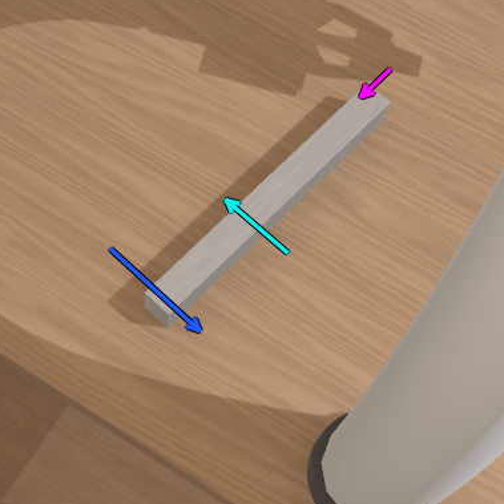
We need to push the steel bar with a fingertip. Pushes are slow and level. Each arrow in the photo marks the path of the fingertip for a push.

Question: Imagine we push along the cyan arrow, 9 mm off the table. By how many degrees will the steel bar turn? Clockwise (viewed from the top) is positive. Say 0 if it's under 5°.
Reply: 23
